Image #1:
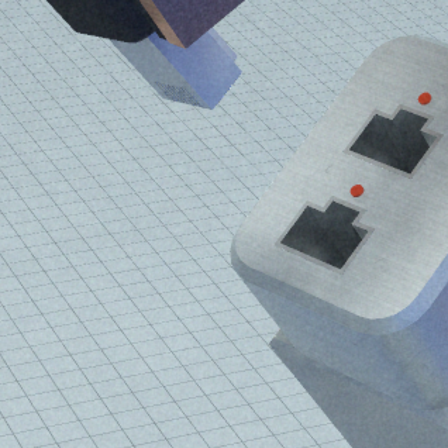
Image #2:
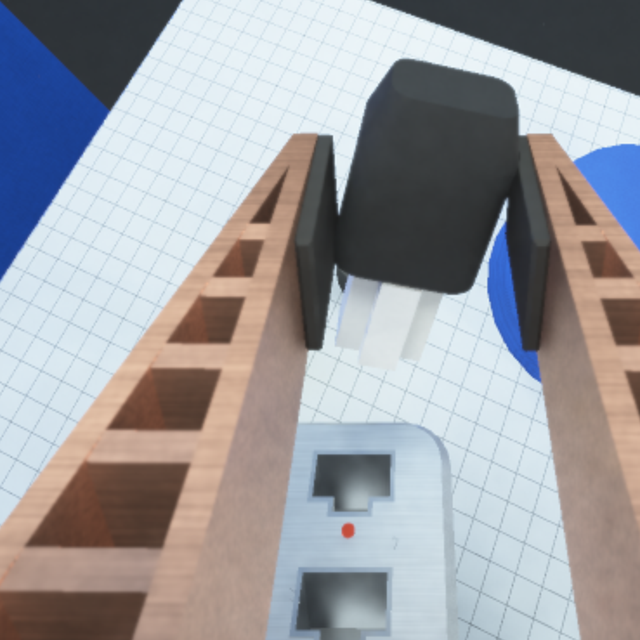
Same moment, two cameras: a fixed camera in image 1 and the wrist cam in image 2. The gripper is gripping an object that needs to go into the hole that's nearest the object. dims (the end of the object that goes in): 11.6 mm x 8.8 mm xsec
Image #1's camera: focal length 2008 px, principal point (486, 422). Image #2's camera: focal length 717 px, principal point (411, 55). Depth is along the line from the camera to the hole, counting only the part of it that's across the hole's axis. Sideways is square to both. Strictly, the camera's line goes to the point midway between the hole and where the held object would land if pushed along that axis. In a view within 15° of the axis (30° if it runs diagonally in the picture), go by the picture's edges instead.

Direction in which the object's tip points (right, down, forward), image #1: [0.50, 0.56, 0.66]
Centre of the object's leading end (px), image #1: (203, 86)
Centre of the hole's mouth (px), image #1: (324, 237)
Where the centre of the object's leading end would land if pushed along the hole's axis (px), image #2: (384, 478)
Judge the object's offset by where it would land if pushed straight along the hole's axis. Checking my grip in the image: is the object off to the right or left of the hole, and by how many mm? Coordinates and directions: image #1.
Left, 1.6 mm
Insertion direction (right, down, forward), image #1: [0.33, 0.49, 0.81]
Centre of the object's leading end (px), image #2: (378, 335)
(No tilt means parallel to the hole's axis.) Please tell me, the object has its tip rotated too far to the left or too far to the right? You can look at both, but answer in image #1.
Too far to the right.
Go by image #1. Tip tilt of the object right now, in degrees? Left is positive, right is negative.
-6°
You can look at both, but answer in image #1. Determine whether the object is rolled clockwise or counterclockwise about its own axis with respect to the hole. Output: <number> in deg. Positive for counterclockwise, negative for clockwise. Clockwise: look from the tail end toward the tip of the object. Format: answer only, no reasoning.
-1
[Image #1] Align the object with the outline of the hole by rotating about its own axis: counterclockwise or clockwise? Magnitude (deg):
Counterclockwise, 1°
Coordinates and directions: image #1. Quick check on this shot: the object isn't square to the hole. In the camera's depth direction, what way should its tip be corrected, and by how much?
Away from the camera, 13°
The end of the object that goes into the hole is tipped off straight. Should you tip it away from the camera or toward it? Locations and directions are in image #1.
away
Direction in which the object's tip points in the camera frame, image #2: [-0.23, 0.86, 0.45]
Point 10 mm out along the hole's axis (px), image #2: (349, 434)
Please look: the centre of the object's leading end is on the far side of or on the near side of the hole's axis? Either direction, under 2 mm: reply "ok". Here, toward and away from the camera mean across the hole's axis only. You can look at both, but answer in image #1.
Far side
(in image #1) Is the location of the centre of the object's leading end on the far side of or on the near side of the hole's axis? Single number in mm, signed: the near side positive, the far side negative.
-4.8
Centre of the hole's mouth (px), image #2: (352, 475)
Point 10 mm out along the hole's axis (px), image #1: (295, 196)
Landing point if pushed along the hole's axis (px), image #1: (300, 223)
